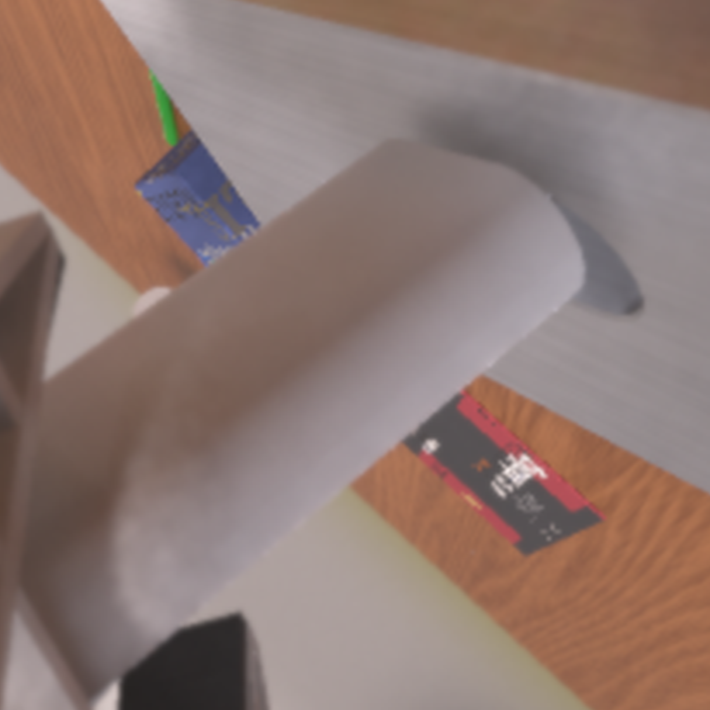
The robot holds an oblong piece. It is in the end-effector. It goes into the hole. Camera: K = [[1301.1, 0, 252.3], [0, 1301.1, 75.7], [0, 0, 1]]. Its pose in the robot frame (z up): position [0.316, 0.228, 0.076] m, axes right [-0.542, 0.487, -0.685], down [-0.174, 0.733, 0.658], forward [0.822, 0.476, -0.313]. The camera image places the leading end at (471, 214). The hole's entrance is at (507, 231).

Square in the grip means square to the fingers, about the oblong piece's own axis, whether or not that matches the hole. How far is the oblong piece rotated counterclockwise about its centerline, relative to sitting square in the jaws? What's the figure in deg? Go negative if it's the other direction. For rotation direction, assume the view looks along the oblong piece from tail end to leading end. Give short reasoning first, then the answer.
Across its leading end, its midline runs from (447, 150) to (494, 275)
Square in the fingers, that would run from (450, 151) to (491, 273)
So it's rolled about 4° counterclockwise
Answer: 4

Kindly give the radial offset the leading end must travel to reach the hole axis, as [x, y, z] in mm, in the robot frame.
[1.7, 6.5, 0.0]

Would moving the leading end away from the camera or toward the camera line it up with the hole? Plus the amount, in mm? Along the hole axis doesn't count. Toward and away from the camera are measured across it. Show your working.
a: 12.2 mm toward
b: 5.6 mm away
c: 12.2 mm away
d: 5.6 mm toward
Leading end at (471, 214), hole at (507, 231)
Gap along the axis ≈ 3.3 mm
Pushed straight in, it lands at (493, 190)
Its miss has a component of 21.2 px toward the camera
Scale that way ≈ 3.76 px/mm
Offset = 21.2 / 3.76 = 5.6 mm
Answer: b

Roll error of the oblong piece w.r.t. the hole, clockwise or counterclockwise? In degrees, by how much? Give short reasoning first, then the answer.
Across its leading end, its midline runs from (447, 150) to (494, 275)
Matched to the hole, that would run from (450, 151) to (491, 273)
So it's rolled about 4° counterclockwise
Answer: Counterclockwise, 4 degrees

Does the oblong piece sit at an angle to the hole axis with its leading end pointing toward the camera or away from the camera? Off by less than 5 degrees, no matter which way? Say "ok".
Away

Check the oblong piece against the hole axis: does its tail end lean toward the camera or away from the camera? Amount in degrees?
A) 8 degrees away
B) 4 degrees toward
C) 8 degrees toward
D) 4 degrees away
C

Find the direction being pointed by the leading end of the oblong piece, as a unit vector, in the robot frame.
[0.00, 0.20, -0.98]

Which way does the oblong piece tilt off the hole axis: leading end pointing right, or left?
Right

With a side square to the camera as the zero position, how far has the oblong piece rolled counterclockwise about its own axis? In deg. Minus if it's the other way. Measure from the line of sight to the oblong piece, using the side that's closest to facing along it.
-34

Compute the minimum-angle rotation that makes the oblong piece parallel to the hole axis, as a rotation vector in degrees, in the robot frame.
[-12, 0, 0]

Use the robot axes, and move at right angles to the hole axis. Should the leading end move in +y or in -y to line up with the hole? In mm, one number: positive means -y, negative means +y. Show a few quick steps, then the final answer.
Move right ≈ 3.6 mm, along [-0.68, 0.74, 0.00]
Move away from the camera ≈ 5.6 mm, along [0.74, 0.68, 0.00]
y: 3.6 × 0.74 + 5.6 × 0.68 = 6.5 mm
Answer: -6.5

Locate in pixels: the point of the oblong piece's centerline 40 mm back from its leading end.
(131, 475)

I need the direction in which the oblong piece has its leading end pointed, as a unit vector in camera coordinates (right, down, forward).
[0.77, -0.50, 0.40]

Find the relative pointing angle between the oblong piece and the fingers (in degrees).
55 degrees
